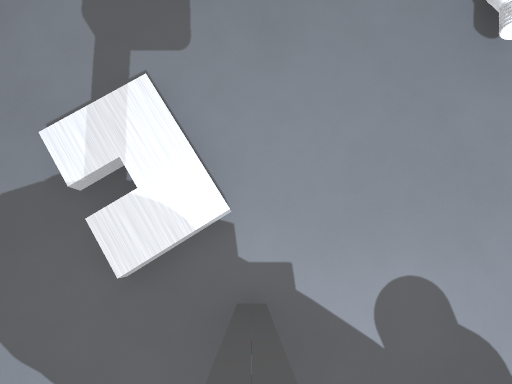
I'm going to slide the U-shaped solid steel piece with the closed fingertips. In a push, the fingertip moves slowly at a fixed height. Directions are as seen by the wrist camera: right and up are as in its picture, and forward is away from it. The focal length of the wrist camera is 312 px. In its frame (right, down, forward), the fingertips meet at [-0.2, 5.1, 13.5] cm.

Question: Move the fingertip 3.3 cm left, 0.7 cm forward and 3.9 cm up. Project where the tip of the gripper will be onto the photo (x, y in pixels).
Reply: [179, 220]

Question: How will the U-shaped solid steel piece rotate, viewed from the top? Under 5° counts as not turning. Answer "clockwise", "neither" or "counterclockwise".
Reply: neither

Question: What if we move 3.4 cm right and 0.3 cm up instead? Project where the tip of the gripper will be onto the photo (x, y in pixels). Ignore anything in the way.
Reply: [329, 303]
